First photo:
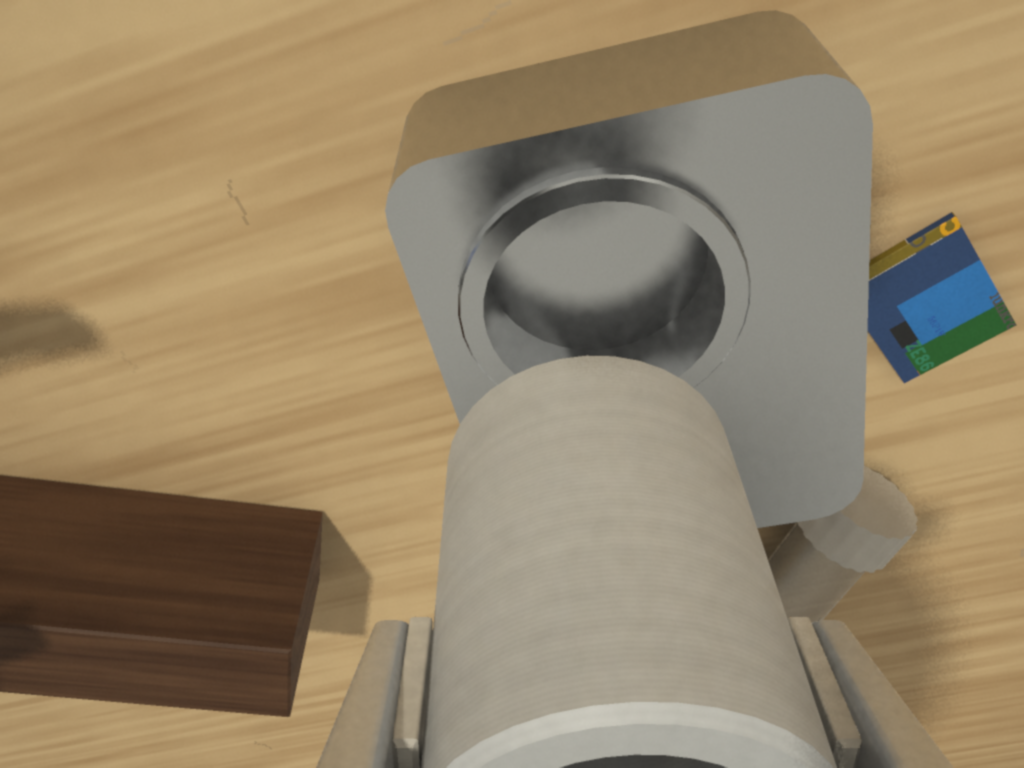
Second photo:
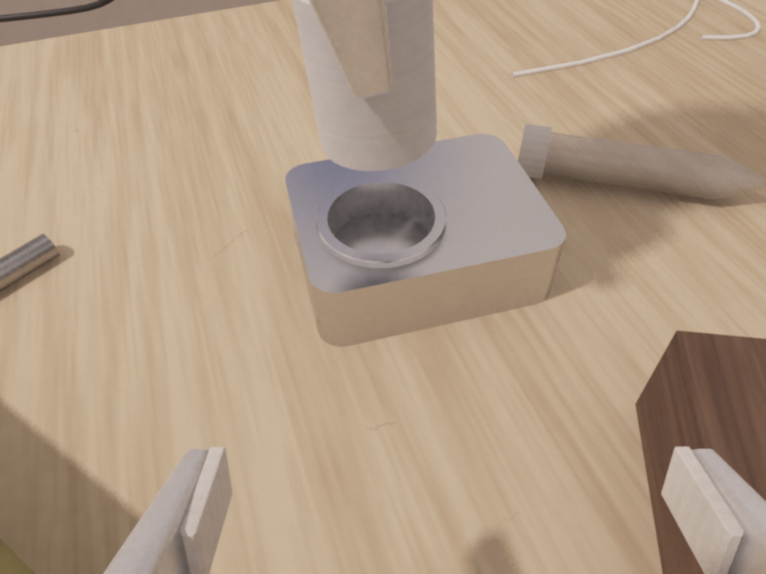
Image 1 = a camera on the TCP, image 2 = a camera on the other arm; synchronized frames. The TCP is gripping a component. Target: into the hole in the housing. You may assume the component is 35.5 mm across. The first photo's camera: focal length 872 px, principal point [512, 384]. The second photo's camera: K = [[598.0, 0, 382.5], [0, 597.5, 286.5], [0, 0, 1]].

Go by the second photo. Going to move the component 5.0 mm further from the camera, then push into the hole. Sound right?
Not yet. Swing the component's tail end 4 degrees to the right, pivoting on its leading end. Then make that move, and push it straight in.
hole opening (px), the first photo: [603, 310]
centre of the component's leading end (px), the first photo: [587, 473]
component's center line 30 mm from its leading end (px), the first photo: [610, 673]
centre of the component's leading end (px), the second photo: [378, 135]
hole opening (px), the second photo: [381, 215]
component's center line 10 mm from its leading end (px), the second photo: [375, 105]
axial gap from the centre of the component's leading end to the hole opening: 36.6 mm
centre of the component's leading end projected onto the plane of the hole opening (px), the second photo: [381, 225]
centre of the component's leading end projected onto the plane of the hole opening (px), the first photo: [572, 310]

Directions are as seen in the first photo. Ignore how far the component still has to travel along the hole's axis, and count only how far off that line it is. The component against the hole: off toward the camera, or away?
toward the camera

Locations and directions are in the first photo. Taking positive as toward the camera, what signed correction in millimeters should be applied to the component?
-0.9 mm

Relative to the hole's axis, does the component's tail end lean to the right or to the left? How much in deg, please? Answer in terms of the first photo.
right, 1 degree

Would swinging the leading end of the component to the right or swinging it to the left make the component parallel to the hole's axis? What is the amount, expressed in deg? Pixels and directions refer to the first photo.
right, 1 degree
